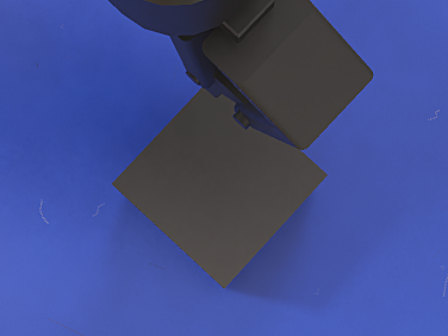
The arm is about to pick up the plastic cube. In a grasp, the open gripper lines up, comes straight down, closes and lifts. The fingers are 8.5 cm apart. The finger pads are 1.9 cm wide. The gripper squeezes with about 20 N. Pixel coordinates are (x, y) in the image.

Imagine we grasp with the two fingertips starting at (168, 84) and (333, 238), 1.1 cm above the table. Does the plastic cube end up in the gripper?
Yes
